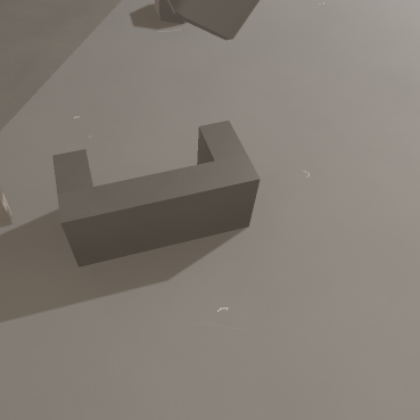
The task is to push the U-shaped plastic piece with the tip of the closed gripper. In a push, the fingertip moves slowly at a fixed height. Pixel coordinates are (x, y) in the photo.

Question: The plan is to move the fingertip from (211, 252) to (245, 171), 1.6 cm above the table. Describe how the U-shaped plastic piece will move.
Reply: It slides, and turns counterclockwise by about 20° (seen from above).
